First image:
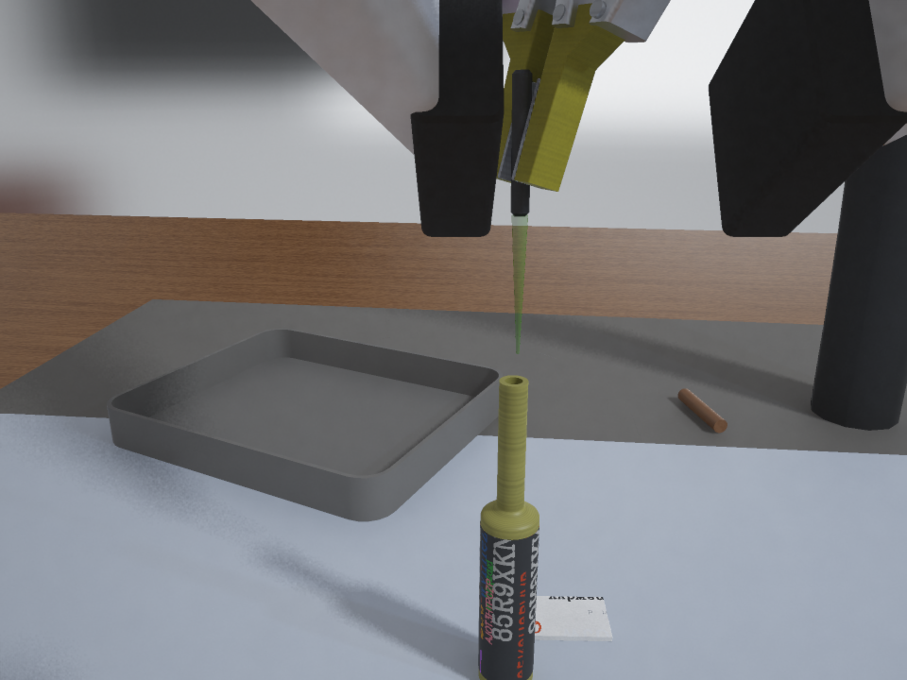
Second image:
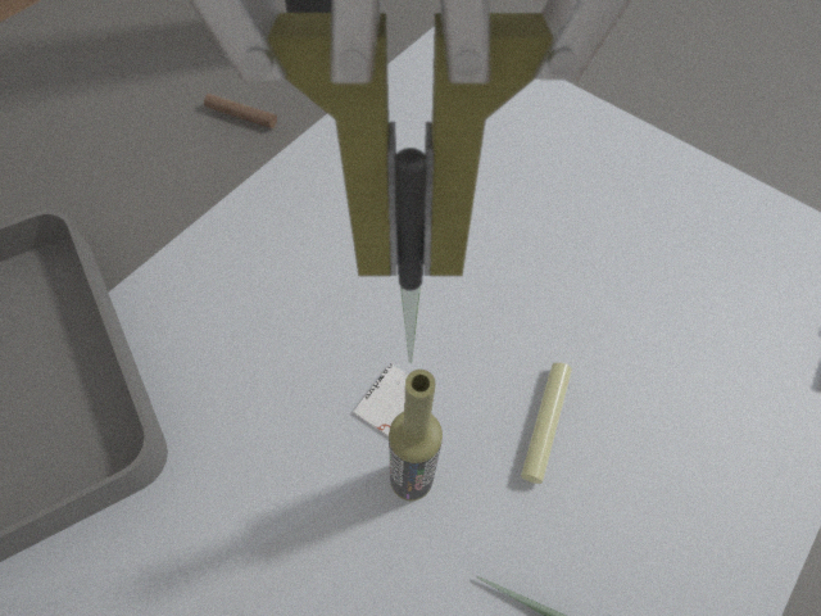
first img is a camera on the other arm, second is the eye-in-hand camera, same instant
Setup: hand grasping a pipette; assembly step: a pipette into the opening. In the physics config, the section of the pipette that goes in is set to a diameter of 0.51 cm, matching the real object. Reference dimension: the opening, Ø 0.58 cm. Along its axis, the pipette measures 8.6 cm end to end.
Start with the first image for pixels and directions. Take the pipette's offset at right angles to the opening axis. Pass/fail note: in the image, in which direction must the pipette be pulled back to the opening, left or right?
Left
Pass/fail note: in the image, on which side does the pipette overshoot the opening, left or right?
Right
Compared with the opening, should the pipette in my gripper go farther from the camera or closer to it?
It should go closer to the camera.
